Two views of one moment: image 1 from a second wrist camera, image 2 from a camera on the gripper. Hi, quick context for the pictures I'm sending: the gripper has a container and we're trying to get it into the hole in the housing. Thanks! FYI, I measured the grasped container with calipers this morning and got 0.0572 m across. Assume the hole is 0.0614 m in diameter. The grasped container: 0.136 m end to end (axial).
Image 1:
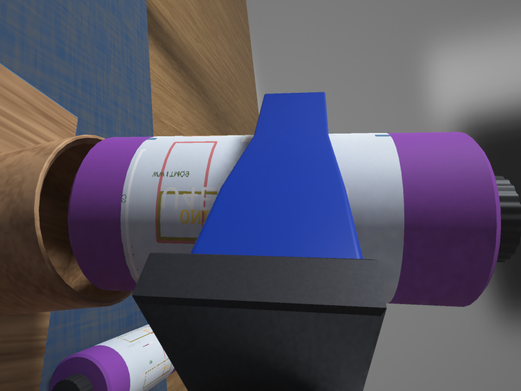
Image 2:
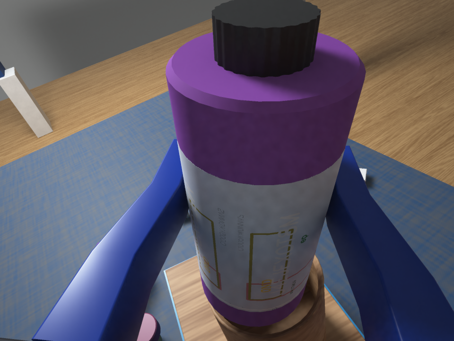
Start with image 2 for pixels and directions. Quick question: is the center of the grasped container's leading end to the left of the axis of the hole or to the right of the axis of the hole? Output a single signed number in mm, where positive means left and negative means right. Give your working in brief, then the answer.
Leading end at (252, 274), hole at (262, 277)
Gap along the axis ≈ 6.9 mm
Pushed straight in, it lands at (254, 281)
Its miss has a component of 8.8 px left
Scale that way ≈ 1.74 px/mm
Offset = 8.8 / 1.74 = 5.1 mm
=> +5.1

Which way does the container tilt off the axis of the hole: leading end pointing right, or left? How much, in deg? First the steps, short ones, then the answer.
Leading end at (252, 274)
50 mm back along its center line: (255, 217)
If it were straight, that would be at (235, 215)
The difference has a component of 18.9 px right
At about 2.2 px/mm, that's 18.9 / 2.2 = 8.6 mm
Its rear end leans asin(8.6 / 50) = 10° that way, so its leading end points left
=> left, 10°

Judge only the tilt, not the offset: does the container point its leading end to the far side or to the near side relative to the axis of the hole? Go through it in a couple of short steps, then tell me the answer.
Leading end at (252, 274)
50 mm back along its center line: (255, 217)
If it were straight, that would be at (235, 215)
The difference has a component of 6.4 px to the near side
At about 1.64 px/mm, that's 6.4 / 1.64 = 3.9 mm
Its rear end leans asin(3.9 / 50) = 4° that way, so its leading end points to the far side
=> far side
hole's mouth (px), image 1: (108, 218)
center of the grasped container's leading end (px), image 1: (114, 212)
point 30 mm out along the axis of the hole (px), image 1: (175, 208)
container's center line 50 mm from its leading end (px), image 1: (242, 214)
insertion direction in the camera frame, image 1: [-0.96, 0.15, 0.24]
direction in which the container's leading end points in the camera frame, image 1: [-0.99, -0.01, 0.14]
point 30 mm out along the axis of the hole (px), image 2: (254, 245)
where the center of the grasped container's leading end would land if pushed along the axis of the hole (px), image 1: (99, 215)

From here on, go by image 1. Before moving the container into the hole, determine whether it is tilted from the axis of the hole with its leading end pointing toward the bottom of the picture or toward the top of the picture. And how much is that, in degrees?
up, 9°

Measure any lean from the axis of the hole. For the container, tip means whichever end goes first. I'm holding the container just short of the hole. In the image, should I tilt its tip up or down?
Down

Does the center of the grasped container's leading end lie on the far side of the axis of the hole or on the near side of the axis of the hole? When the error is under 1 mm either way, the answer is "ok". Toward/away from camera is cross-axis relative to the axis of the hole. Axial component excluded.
near side

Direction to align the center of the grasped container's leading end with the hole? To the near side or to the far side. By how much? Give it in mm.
far side, 4.9 mm
